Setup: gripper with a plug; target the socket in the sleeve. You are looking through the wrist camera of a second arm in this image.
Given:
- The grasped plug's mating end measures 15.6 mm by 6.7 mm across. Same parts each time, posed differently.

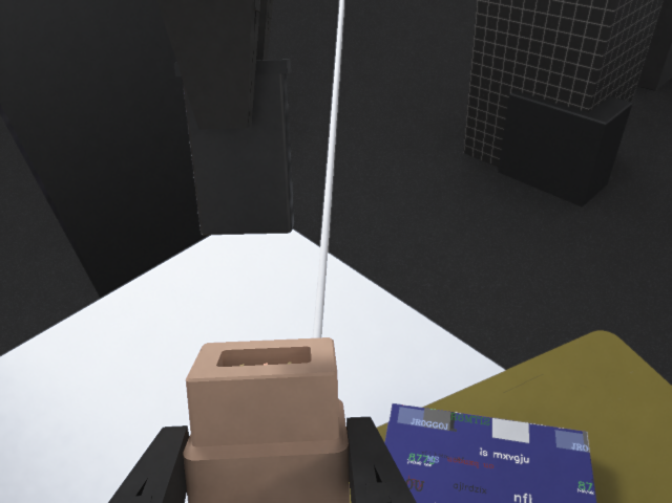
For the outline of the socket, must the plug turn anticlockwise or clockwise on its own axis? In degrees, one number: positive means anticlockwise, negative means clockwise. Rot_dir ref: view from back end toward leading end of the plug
3
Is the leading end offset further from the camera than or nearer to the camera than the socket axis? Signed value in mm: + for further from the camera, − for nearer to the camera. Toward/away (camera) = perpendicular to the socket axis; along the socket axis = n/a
5
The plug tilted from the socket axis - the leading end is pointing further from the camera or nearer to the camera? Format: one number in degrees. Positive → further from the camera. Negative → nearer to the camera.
8
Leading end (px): [248, 228]
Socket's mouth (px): [265, 356]

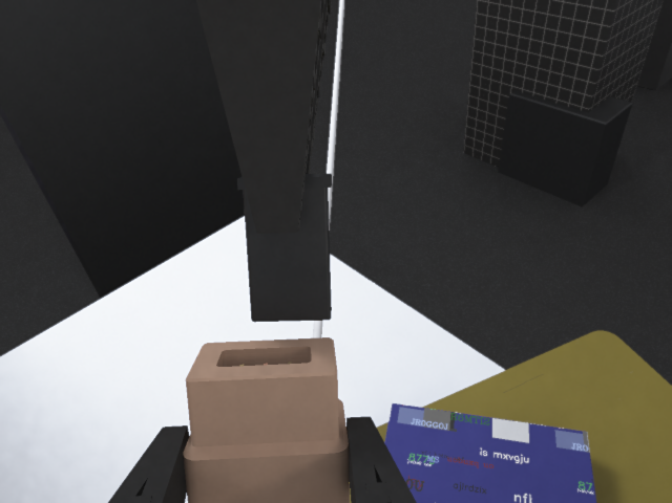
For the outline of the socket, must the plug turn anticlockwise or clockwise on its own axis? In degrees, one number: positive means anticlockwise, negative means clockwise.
3
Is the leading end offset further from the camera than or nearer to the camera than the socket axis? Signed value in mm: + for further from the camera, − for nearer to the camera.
13
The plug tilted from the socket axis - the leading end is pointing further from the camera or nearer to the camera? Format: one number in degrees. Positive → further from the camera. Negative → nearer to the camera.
0
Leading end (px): [292, 315]
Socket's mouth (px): [265, 356]

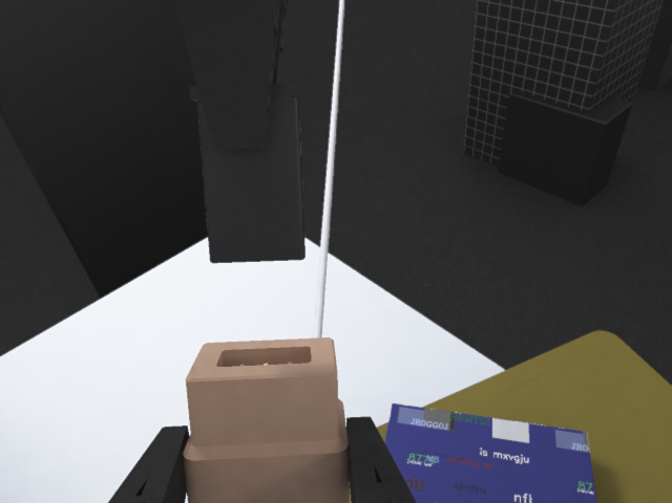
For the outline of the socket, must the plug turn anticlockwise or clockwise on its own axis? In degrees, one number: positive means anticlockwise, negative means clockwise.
0
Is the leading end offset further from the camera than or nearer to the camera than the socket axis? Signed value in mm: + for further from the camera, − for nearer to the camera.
0
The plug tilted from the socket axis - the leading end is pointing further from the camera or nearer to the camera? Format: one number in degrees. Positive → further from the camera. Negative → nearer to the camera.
0
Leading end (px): [259, 257]
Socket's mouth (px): [265, 356]
